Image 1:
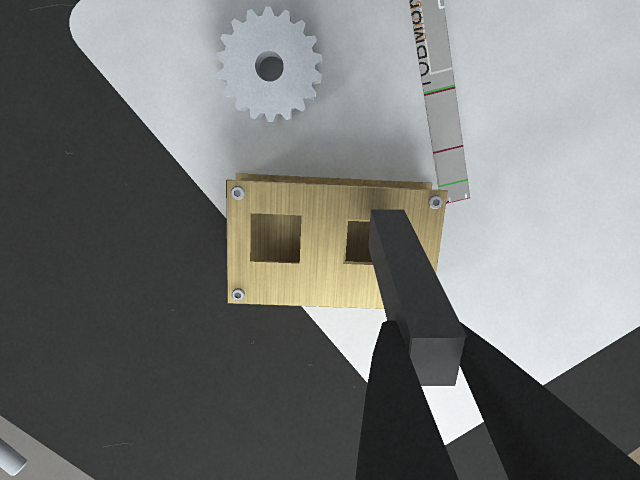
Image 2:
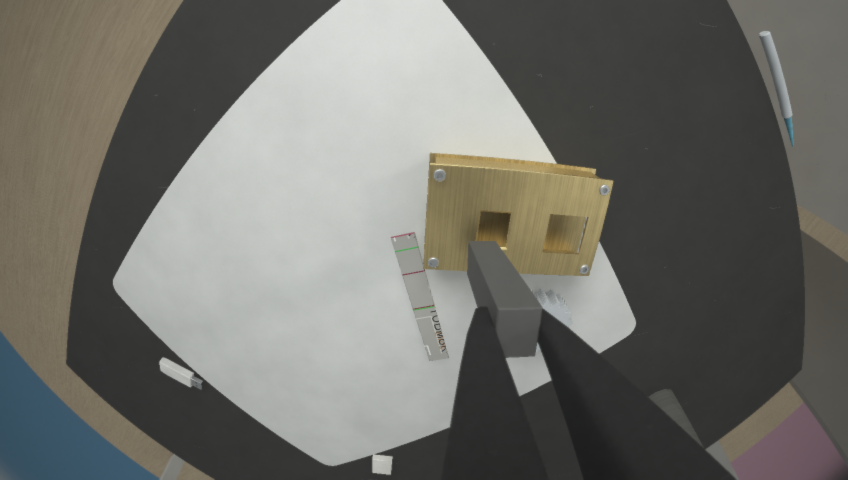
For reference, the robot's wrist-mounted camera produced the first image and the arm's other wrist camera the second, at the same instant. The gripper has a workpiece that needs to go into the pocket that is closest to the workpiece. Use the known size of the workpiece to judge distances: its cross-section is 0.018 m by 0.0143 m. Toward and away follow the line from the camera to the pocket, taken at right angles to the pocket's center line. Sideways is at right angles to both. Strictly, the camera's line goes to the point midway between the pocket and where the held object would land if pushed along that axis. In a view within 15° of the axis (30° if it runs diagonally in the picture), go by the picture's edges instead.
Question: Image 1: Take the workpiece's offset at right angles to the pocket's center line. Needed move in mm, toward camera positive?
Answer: -5 mm
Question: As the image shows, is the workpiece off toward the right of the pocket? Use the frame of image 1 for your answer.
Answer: Yes
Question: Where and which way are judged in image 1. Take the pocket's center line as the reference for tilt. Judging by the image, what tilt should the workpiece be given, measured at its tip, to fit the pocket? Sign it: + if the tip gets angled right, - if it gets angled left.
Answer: -6°
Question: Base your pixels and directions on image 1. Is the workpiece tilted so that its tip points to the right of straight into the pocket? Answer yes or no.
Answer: yes
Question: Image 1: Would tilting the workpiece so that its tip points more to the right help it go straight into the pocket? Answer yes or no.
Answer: no
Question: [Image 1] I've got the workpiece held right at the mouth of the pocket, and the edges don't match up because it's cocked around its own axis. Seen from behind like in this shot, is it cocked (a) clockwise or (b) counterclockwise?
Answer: b
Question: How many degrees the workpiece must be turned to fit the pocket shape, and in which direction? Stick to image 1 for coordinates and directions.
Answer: 3° clockwise
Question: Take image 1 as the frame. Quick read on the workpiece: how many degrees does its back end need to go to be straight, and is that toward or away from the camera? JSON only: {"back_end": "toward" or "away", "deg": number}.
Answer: {"back_end": "toward", "deg": 10}
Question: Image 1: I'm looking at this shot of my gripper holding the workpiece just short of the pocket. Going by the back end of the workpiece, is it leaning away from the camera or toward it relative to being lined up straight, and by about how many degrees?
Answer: Away from the camera, 10°
